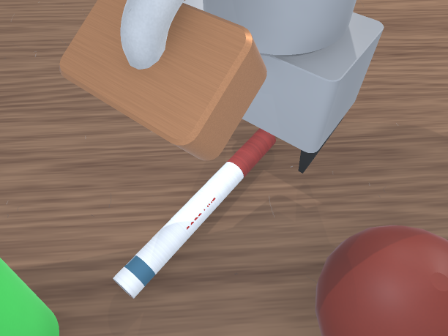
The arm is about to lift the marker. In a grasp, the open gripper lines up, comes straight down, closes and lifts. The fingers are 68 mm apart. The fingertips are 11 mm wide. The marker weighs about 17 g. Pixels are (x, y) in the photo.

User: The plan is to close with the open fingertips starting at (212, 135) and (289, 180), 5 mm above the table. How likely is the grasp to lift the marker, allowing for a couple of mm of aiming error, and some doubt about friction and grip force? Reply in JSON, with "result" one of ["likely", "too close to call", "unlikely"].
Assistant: {"result": "likely"}
